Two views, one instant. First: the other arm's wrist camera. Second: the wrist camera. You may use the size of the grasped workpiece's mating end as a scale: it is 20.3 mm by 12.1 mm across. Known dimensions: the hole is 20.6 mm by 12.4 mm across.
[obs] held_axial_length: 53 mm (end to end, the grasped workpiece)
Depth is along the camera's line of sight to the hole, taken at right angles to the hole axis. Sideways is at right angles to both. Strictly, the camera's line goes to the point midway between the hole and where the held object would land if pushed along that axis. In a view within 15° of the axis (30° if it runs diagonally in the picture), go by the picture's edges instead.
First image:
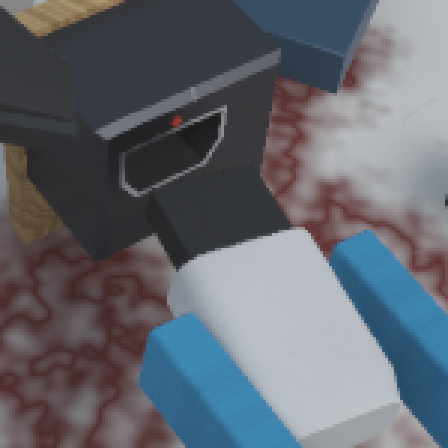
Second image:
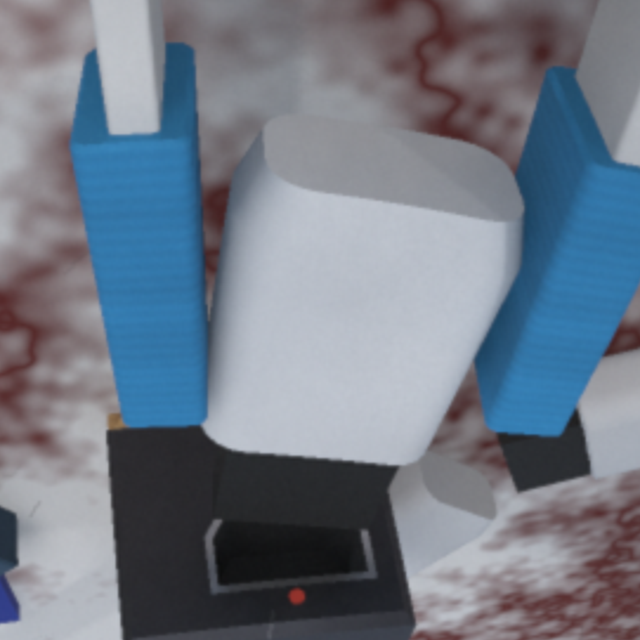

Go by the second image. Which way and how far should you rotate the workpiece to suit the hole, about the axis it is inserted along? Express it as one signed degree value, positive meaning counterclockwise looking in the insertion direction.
+6°

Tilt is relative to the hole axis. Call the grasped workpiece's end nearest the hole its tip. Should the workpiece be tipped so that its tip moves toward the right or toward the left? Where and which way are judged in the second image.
Its tip should move toward the right.

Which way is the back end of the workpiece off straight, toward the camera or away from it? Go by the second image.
Away from the camera, by 5°.

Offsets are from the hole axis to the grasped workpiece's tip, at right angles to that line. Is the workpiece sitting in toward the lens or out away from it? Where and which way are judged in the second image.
out

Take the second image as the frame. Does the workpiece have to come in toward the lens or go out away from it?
in

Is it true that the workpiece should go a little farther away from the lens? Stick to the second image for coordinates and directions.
No
